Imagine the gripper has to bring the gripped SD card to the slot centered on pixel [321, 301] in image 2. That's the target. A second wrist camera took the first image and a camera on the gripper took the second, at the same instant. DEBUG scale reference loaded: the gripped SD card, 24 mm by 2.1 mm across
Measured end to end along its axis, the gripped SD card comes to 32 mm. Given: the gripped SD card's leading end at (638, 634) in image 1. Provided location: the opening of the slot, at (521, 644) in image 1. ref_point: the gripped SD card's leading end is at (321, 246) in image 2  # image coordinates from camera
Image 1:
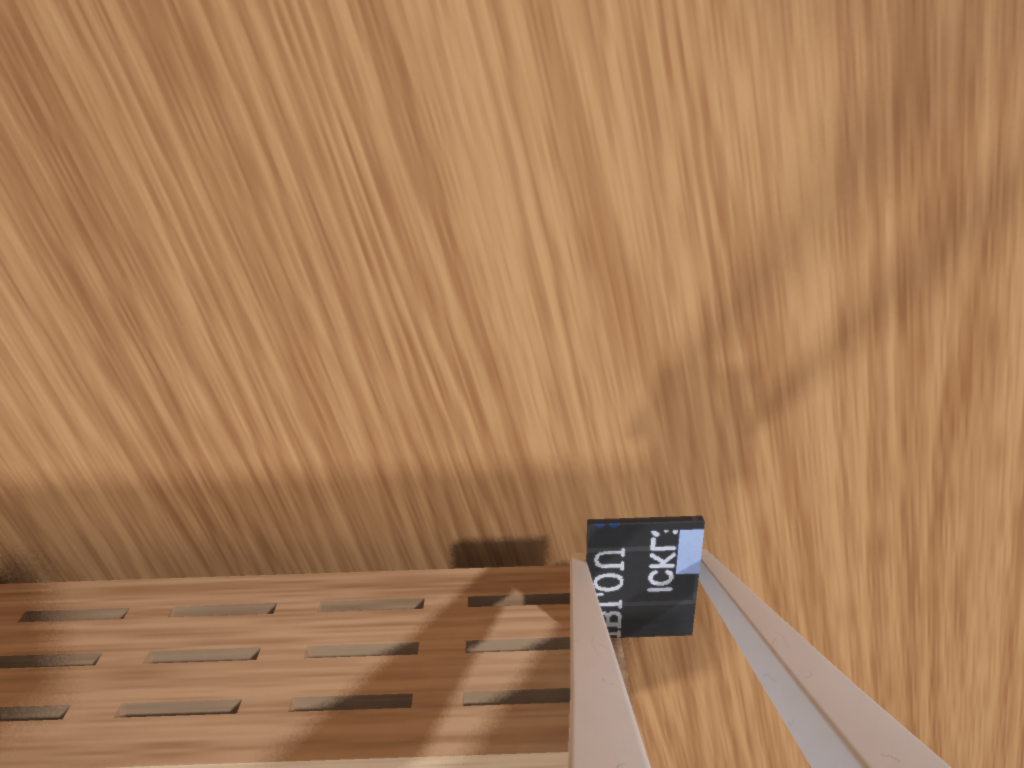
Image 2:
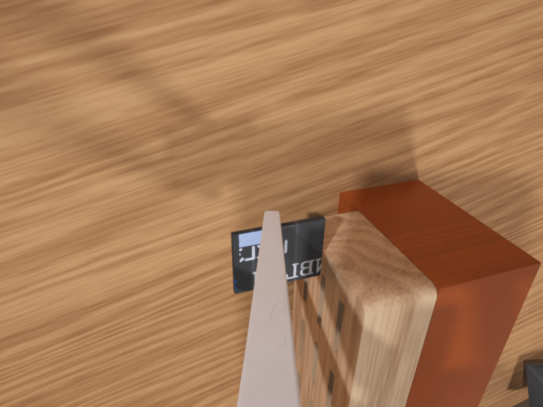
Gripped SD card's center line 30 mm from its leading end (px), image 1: (645, 527)
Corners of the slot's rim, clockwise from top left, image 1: (465, 640), (577, 636), (579, 649), (465, 652)
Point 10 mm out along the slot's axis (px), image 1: (520, 611)
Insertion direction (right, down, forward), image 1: [0.03, 0.89, 0.46]
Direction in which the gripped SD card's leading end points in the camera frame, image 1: [0.03, 0.89, 0.46]
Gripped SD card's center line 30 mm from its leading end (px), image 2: (238, 263)
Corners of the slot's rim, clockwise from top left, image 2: (321, 272), (325, 279), (320, 329), (316, 322)
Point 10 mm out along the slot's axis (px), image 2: (296, 307)
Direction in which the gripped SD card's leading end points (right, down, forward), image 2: [0.95, -0.15, 0.29]
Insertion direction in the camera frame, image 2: [0.95, -0.15, 0.29]
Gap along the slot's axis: 1.7 mm
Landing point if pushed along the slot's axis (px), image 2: (326, 245)
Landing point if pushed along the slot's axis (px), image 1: (637, 640)

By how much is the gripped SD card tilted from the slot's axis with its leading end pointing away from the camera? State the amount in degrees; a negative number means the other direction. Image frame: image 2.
0

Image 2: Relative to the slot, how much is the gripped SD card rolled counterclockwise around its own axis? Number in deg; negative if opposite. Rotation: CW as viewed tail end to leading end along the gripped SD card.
0

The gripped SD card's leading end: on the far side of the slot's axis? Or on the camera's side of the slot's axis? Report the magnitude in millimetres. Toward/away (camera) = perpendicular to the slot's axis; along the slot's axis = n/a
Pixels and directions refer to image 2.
Camera's side, 17.9 mm

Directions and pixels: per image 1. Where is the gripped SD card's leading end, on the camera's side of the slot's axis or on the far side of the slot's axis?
Far side

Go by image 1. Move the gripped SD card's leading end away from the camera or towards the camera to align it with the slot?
Towards

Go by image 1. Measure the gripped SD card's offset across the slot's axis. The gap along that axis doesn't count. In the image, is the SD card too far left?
No
